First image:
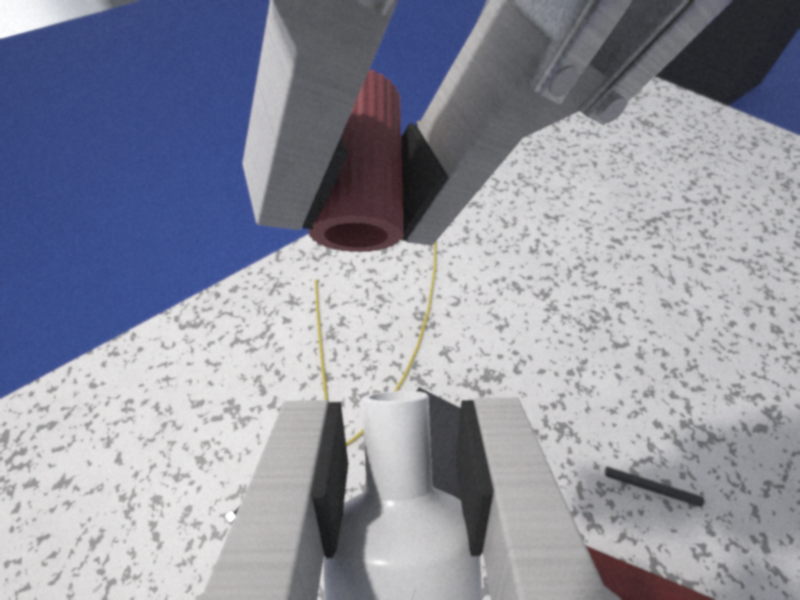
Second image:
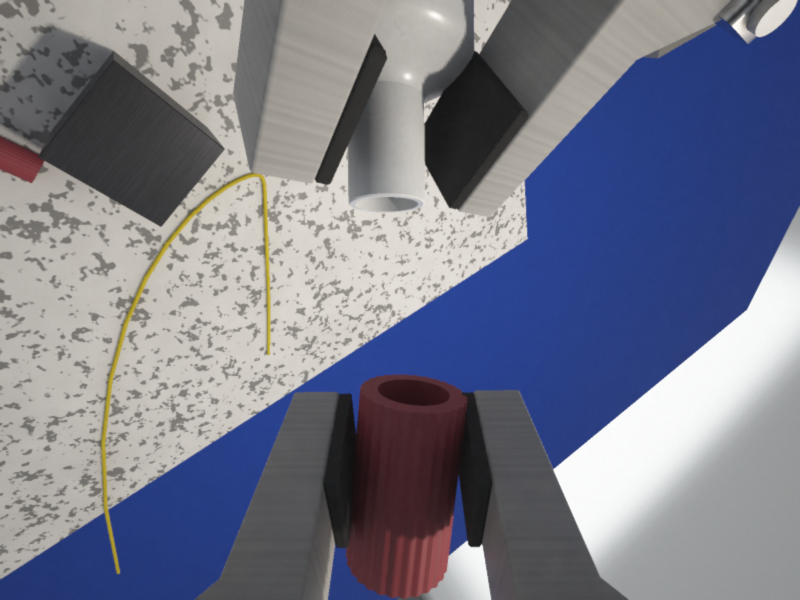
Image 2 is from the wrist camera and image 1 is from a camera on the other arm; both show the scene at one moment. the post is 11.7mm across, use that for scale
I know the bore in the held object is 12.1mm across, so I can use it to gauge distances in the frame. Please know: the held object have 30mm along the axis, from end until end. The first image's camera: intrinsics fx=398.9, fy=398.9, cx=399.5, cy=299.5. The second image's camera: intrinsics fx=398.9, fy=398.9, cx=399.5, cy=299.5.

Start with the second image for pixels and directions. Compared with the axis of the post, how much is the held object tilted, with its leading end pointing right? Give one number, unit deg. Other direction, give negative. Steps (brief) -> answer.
Leading end at (413, 391)
20 mm back along its center line: (402, 502)
If it were straight, that would be at (415, 510)
The difference has a component of 12.8 px left
At about 5.88 px/mm, that's 12.8 / 5.88 = 2.2 mm
Its back end leans asin(2.2 / 20) = 6° that way, so its leading end points right
Answer: 6
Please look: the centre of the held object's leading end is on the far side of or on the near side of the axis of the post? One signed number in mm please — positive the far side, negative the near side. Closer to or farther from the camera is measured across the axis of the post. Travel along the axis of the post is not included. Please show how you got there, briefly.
The second image: leading end at (413, 391), post at (386, 204)
The first image: leading end at (356, 236), post at (395, 395)
Let g be the gap along the axis, d the offset away from the second image's camera, and s the offset to the right in the second image
s ≈ 3.9 mm
In the second image it looks 30.3 mm out along the axis: 0.97 g + 0.22 d - 0.01 s = 30.3
In the first image it looks -6.2 mm across the axis (right is positive): -0.56 d - 0.83 s = -6.2
Solving: g = 30.1 mm, d = 5.3 mm
Answer: 5.3
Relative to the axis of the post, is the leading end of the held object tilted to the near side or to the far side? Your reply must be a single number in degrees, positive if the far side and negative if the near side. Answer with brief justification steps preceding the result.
If it were straight, the held object would be seen about 103° from end-on
It's seen about 110° from end-on
Its back end leans 110 - 103 = 7° to the far side, so its leading end points to the near side
Answer: -7
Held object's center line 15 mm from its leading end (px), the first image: (356, 165)
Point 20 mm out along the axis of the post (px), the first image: (391, 284)
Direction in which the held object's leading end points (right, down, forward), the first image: [0.02, 0.97, -0.23]
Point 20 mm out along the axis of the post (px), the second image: (388, 335)
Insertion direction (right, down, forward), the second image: [-0.01, -1.00, -0.01]
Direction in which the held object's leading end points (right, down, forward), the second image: [0.10, -0.99, -0.12]
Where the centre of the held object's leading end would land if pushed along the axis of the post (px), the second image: (411, 212)
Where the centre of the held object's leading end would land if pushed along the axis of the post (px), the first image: (361, 395)
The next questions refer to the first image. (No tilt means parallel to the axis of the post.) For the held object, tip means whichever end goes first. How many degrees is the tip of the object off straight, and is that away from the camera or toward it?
9°, toward the camera
